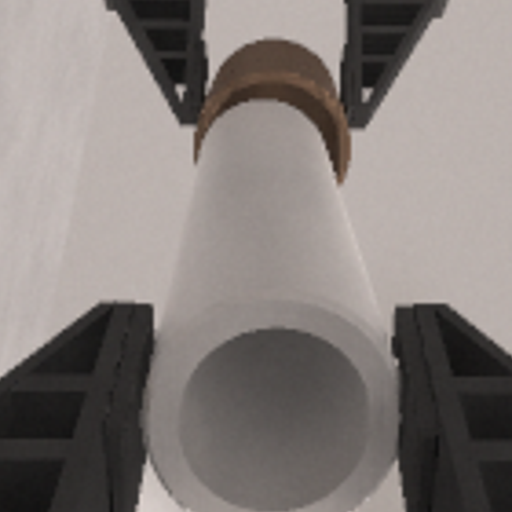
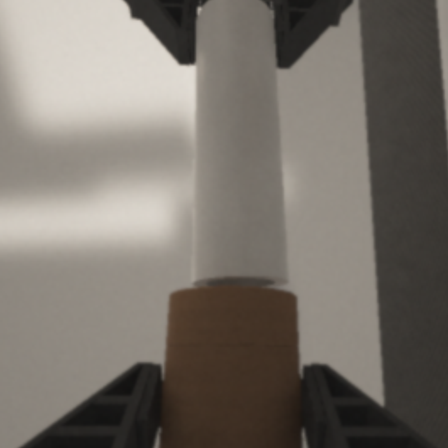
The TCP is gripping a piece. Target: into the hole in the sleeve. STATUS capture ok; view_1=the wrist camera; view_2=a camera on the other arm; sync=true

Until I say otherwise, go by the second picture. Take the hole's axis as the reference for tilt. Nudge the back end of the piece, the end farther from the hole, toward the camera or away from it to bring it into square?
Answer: Away from it
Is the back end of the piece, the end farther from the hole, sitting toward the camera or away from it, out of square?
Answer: Toward the camera
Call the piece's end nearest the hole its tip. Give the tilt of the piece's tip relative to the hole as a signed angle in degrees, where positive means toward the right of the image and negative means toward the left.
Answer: +1.7°
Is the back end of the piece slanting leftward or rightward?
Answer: It slants leftward.
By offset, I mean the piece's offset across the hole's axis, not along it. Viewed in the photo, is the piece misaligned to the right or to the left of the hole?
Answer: Right
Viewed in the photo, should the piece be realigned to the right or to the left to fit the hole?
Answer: Left
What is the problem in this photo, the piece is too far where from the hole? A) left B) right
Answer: B
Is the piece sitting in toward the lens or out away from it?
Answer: out
